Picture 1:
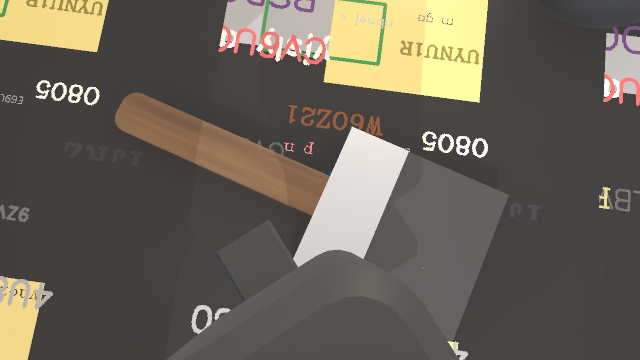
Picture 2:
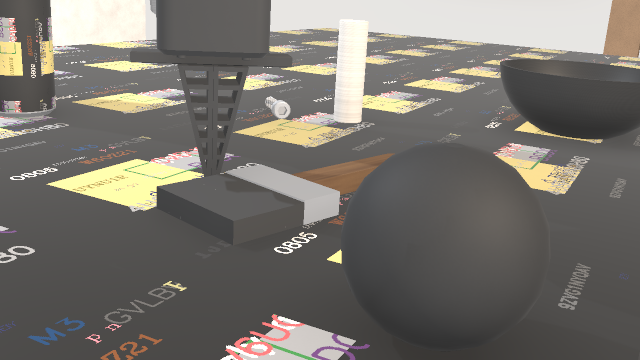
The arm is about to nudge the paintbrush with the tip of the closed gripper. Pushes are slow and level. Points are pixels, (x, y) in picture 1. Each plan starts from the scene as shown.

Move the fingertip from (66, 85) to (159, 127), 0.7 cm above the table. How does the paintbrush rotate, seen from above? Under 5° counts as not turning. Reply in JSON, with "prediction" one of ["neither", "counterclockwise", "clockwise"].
{"prediction": "neither"}

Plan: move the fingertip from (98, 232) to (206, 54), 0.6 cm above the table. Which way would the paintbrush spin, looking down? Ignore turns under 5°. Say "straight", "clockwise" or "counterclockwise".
clockwise

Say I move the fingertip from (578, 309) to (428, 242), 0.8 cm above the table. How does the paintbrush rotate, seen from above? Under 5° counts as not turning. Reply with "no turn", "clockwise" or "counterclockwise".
no turn

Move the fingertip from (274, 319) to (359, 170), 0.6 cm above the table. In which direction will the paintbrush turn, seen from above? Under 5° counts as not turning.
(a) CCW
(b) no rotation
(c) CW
b

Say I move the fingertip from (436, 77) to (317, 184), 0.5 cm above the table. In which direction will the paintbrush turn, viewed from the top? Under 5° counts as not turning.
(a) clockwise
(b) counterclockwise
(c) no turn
b

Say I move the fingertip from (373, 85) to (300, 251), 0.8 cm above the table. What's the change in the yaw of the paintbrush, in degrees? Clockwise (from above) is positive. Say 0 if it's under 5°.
-35

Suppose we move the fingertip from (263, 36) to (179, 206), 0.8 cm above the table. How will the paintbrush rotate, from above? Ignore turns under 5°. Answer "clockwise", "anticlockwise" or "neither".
anticlockwise

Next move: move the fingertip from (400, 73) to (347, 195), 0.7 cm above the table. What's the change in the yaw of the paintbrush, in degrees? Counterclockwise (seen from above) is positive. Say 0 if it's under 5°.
0

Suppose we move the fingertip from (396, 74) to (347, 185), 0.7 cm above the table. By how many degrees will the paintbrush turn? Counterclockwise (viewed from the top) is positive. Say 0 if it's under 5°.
0

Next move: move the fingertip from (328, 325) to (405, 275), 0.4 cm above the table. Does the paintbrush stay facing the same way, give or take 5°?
No
